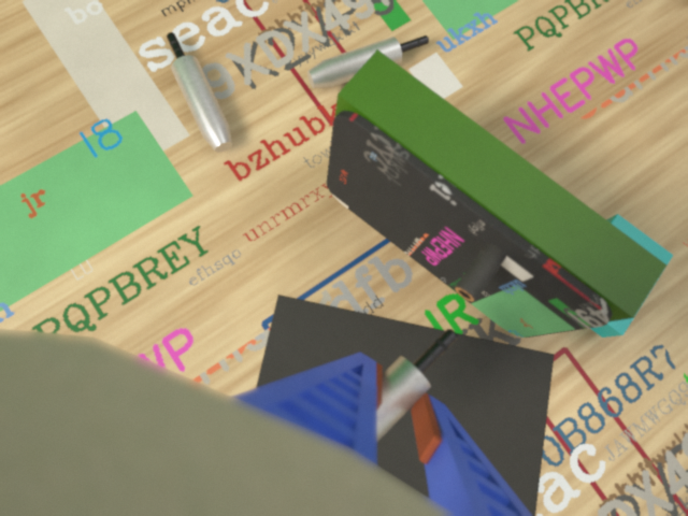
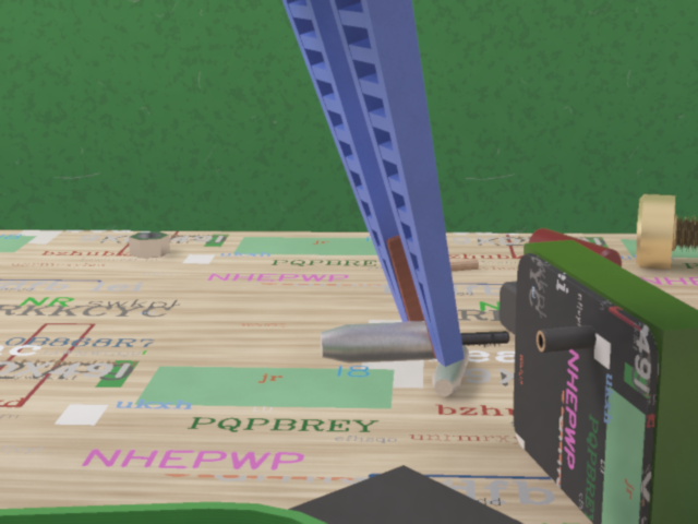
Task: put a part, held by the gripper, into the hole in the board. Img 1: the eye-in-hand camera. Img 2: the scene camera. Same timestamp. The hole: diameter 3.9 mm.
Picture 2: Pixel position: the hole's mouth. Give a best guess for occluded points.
[540, 341]
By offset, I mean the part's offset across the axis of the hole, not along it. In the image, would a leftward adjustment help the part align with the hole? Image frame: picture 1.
Yes
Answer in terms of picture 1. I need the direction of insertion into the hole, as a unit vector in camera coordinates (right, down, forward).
[0.61, -0.76, 0.21]
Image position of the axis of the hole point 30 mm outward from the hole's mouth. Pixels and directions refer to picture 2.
[436, 350]
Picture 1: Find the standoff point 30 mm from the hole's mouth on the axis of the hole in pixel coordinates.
[397, 387]
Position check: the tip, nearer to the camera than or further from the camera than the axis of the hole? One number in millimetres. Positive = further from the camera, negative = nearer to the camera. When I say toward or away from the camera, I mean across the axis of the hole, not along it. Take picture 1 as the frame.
-2.5
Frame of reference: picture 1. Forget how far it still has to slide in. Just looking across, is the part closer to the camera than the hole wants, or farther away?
closer
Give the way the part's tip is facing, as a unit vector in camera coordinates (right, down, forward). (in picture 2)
[1.00, -0.03, 0.08]
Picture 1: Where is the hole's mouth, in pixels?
[464, 294]
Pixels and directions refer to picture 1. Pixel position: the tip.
[453, 332]
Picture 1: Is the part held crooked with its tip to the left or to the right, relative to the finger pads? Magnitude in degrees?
15 degrees right
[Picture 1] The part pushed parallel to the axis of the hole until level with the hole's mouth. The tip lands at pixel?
[477, 299]
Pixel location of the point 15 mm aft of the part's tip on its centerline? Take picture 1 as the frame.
[412, 374]
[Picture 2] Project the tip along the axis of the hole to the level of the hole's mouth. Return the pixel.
[545, 334]
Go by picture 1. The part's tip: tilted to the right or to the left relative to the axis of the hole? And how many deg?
8 degrees right
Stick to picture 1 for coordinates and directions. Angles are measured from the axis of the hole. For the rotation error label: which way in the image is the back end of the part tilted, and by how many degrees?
Left, 8°
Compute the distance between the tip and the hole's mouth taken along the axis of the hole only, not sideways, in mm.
10.6
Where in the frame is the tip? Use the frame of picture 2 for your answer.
[508, 337]
